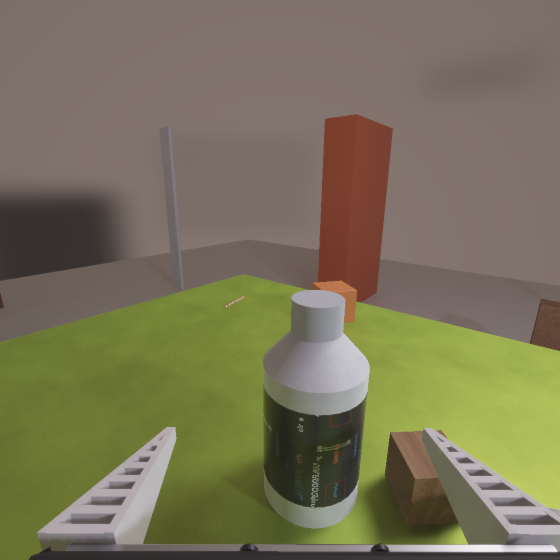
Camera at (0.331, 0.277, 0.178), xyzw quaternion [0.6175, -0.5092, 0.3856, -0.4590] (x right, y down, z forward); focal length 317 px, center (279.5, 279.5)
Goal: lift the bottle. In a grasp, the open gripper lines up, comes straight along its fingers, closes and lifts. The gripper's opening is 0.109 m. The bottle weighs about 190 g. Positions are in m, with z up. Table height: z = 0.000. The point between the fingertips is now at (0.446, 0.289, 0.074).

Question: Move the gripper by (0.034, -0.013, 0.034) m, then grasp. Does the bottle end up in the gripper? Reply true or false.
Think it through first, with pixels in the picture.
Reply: Open fingertips: (226, 332) and (442, 333)
Their height above the table: 0.108 m
Way in: clear.
The fingers overlap it by 0.003 m from their tips.
They meet a corner or a slope.
That's too steep for friction to hold.
Answer: false

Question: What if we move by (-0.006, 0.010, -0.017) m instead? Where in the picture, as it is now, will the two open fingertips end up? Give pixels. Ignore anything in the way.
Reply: (151, 469) and (396, 470)

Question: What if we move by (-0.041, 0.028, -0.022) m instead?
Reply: (50, 556) and (358, 557)

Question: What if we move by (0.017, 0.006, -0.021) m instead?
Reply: (185, 440) and (397, 441)

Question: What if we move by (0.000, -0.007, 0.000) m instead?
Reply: (189, 435) and (438, 436)
